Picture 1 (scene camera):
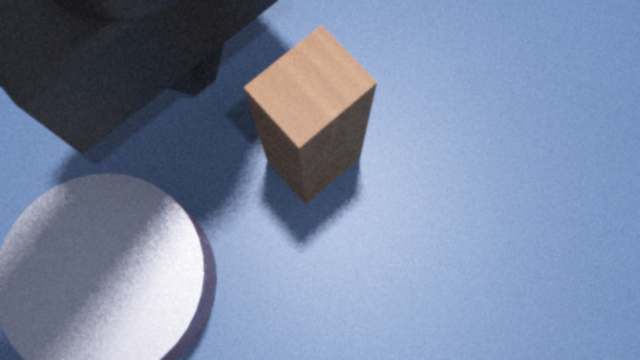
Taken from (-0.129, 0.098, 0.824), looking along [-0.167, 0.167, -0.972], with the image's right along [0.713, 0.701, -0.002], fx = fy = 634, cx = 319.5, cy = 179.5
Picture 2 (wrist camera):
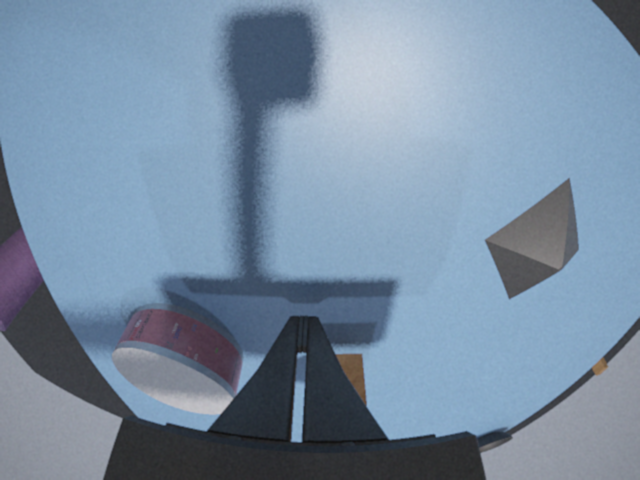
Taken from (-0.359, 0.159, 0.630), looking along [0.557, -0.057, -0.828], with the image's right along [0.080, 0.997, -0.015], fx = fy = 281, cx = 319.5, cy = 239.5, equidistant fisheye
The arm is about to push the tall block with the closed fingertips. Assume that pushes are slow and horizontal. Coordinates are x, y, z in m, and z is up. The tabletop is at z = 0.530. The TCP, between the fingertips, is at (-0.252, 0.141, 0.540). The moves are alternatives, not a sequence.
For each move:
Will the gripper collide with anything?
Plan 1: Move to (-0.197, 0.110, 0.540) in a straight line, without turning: Yes
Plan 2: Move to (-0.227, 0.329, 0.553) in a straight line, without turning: No
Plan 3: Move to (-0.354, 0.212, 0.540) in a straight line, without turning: No
